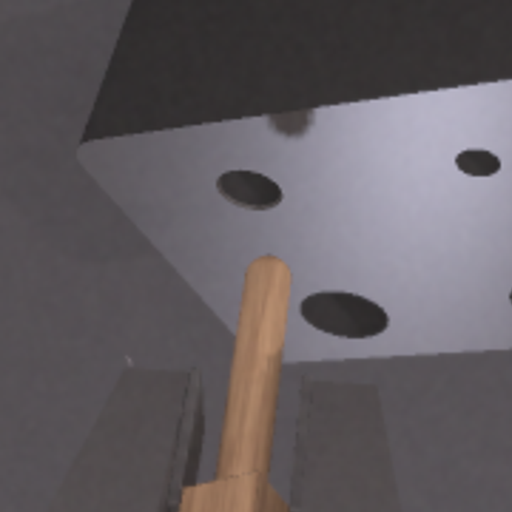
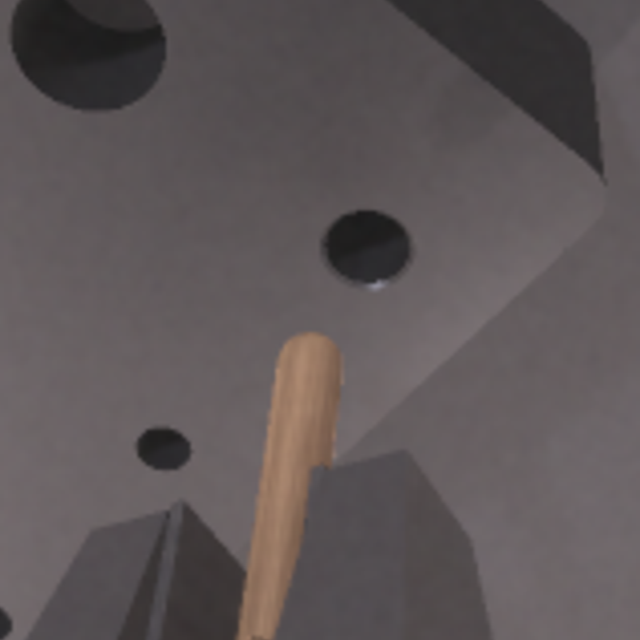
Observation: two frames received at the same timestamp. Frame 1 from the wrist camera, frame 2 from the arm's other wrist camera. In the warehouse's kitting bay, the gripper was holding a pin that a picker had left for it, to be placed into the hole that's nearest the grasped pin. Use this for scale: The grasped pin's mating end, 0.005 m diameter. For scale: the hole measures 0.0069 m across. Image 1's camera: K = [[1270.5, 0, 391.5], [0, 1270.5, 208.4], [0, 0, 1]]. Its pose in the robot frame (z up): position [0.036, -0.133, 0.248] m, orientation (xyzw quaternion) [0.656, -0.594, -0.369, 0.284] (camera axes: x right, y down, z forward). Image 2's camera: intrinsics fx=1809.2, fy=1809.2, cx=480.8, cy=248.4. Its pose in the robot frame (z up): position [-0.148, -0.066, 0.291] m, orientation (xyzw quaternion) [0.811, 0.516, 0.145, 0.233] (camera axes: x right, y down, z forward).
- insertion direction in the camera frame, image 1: [0.15, -0.81, 0.57]
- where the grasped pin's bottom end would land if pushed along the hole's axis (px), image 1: [287, 192]
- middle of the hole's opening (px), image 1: [249, 190]
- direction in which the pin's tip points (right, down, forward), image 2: [0.03, -0.70, 0.71]

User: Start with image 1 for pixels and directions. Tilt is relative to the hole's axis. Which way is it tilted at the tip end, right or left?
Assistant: left
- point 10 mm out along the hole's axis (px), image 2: [359, 319]
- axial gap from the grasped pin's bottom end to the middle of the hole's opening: 9.4 mm
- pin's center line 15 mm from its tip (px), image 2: [293, 496]
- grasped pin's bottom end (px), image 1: [270, 261]
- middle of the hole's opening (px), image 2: [367, 249]

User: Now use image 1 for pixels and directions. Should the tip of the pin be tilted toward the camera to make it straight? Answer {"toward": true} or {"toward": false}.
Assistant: {"toward": true}

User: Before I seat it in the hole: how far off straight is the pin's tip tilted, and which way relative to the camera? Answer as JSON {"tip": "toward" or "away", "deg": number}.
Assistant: {"tip": "away", "deg": 12}

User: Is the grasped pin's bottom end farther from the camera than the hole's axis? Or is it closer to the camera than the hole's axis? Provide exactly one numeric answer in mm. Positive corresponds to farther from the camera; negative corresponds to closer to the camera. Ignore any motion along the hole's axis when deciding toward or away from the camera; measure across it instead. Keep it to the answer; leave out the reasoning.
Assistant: -1.5

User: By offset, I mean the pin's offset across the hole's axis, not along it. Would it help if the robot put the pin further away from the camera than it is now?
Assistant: Yes
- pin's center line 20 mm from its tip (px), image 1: [250, 411]
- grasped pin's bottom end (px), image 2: [313, 341]
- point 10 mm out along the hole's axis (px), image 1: [230, 264]

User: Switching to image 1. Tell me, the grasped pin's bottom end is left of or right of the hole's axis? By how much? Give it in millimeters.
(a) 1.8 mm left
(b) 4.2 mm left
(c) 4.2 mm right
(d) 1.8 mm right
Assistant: c

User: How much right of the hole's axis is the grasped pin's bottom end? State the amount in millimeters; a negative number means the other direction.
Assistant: 4.2
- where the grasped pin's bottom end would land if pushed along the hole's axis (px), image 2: [323, 275]
